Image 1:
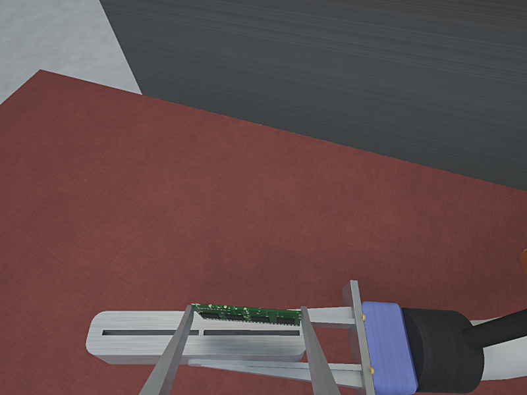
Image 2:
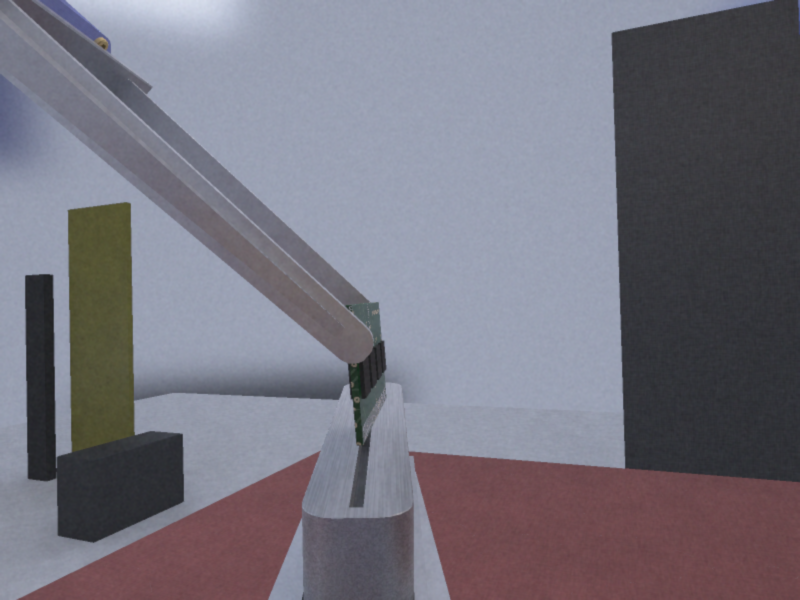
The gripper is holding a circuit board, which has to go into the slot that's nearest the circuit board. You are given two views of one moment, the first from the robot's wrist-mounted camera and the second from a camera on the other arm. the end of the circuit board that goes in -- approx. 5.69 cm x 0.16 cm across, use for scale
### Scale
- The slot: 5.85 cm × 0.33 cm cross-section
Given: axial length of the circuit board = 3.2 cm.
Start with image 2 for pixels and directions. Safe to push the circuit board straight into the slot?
No. Swing the circuit board's back end 4° right and 4° toward the camera, pivoting on its leading end. Twist it 5° counterclockwise, as seen from its back end. Move the circuit board 3.4 mm left. Then slide it straight in.
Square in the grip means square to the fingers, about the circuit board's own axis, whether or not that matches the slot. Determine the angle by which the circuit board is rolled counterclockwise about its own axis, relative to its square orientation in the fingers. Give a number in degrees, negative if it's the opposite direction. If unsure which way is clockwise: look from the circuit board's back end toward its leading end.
-4
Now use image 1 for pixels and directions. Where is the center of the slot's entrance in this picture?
[251, 332]
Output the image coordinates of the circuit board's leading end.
[251, 321]
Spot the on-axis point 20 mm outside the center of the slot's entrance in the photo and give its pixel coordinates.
[250, 323]
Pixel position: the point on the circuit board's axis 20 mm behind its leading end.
[247, 313]
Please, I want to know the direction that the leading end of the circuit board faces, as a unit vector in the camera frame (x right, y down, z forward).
[0.06, 0.50, 0.86]
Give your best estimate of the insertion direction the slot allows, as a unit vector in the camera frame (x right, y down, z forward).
[-0.01, 0.57, 0.82]
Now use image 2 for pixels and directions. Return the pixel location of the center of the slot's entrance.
[362, 460]
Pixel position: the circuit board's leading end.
[374, 417]
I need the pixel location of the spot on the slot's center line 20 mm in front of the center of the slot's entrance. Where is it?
[361, 389]
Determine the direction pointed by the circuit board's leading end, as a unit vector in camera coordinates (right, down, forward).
[0.08, 1.00, 0.00]
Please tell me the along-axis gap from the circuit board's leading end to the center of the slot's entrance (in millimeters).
12.1 mm
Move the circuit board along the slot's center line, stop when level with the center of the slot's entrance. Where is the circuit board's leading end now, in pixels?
[374, 460]
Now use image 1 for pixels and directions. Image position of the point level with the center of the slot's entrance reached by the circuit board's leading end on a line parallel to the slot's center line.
[251, 327]
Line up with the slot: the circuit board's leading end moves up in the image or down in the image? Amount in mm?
Down, 3.4 mm
